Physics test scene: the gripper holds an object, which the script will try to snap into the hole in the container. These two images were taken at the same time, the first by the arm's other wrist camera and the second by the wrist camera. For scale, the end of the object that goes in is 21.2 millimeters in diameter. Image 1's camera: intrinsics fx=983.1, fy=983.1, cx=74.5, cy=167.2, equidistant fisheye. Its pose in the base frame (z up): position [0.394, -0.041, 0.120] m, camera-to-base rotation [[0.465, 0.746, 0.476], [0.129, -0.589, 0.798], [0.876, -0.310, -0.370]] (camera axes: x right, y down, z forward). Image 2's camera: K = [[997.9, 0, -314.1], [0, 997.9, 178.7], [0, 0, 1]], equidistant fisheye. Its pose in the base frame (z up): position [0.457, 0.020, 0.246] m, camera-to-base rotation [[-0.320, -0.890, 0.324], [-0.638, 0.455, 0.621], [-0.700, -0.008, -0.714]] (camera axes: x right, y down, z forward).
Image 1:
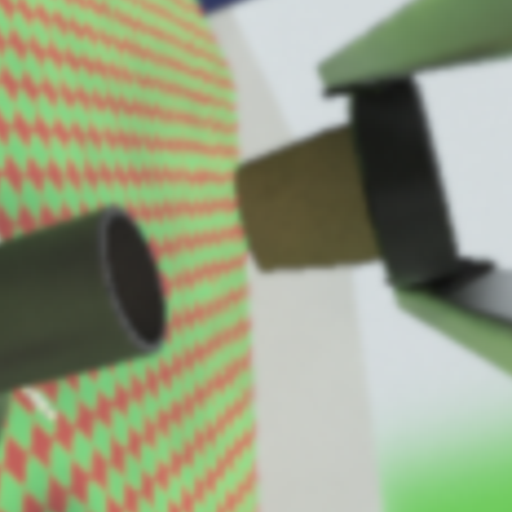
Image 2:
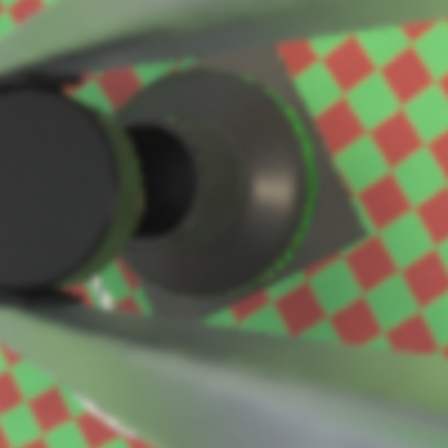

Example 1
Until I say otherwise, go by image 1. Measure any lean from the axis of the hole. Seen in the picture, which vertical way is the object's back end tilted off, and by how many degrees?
Down, 5°

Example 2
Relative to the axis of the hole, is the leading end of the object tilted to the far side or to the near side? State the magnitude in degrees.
1° to the near side
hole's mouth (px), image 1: (136, 278)
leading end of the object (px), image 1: (251, 218)
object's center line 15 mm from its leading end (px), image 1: (346, 196)
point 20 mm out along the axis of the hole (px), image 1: (254, 242)
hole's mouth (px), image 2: (141, 181)
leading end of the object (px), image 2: (95, 201)
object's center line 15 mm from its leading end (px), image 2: (61, 194)
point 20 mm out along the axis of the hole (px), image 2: (105, 181)
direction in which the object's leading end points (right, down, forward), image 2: [0.70, 0.09, 0.71]
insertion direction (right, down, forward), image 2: [0.70, 0.01, 0.71]
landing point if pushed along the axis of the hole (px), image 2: (134, 200)
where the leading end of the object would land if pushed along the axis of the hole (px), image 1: (131, 256)

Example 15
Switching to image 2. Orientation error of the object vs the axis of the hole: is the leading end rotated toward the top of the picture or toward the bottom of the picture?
down

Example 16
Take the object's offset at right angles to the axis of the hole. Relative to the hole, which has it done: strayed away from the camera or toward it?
away

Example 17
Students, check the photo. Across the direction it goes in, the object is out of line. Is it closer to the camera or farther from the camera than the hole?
Farther
